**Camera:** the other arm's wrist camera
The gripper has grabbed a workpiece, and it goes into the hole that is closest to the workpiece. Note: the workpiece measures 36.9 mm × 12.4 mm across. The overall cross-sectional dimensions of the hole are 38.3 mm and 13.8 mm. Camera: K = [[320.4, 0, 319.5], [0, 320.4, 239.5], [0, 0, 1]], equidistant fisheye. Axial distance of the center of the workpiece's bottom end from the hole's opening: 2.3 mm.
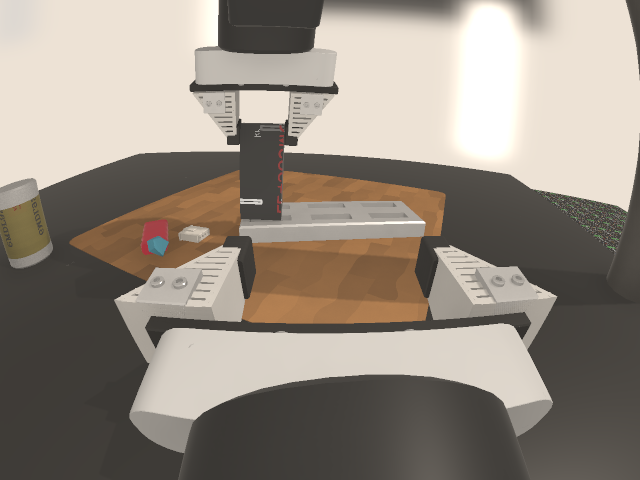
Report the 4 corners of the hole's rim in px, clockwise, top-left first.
(250, 216), (290, 215), (291, 220), (249, 221)
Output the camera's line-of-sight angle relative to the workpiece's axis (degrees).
70.1 degrees
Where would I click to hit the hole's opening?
(270, 218)
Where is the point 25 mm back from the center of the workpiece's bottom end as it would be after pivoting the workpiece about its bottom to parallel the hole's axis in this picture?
(260, 191)
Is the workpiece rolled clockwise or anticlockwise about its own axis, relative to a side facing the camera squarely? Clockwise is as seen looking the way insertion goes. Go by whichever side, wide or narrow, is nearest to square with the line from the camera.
clockwise
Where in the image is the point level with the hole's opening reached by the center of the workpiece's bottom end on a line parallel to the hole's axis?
(261, 219)
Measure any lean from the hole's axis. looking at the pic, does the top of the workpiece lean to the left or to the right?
right
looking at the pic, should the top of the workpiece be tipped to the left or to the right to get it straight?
left
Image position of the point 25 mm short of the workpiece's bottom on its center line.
(261, 191)
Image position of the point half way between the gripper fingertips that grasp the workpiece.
(262, 140)
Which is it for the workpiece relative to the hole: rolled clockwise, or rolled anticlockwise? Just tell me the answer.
clockwise
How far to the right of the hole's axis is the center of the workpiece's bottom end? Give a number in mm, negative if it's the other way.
-9
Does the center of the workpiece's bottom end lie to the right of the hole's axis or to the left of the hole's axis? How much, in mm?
left, 9 mm
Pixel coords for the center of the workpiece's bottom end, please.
(261, 217)
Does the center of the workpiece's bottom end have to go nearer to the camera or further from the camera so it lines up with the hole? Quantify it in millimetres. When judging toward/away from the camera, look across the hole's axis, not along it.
Can't tell exactly from this view: probably between 7 mm nearer and 4 mm further. I'd look again from closer, or from another side.
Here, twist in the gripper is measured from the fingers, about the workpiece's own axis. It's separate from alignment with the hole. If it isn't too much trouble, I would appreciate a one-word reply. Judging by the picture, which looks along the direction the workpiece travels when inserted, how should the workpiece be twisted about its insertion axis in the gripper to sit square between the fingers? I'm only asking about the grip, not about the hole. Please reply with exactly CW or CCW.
CCW
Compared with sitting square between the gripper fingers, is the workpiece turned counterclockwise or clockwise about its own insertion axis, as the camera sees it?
Clockwise
